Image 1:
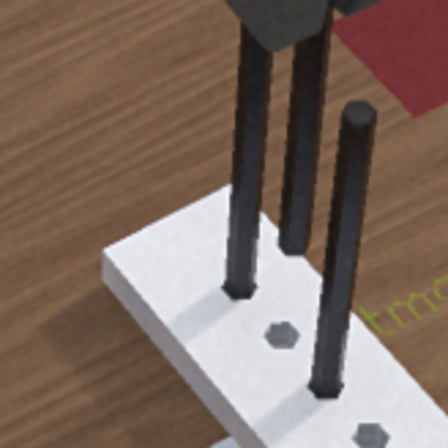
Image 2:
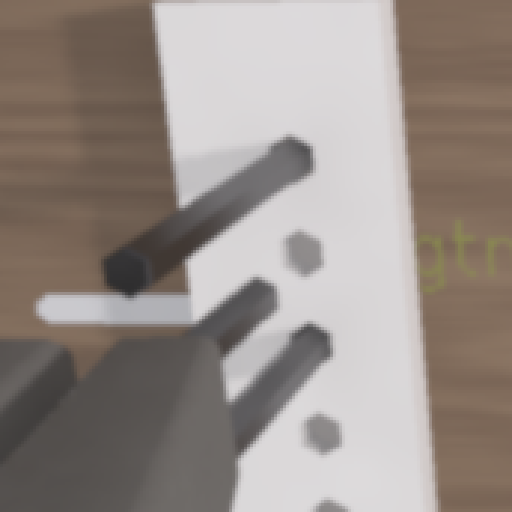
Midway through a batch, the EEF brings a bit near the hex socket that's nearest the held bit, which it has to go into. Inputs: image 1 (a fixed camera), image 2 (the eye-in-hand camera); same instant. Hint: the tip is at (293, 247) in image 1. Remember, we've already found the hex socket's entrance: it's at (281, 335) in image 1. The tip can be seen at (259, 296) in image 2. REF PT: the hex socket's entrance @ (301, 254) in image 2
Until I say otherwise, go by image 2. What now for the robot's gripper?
It's lined up and straight, so slide it straight in.
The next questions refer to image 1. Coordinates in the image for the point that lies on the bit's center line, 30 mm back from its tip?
(311, 51)
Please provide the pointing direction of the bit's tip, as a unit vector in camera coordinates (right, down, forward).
[0.01, 0.65, 0.76]
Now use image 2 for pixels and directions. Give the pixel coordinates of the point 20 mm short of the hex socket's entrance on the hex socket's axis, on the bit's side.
(241, 308)
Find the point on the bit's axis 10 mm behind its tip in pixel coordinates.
(225, 327)
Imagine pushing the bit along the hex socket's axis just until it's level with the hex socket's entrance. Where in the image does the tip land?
(305, 255)
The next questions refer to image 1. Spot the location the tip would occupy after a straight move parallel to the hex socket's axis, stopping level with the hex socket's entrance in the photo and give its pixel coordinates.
(284, 335)
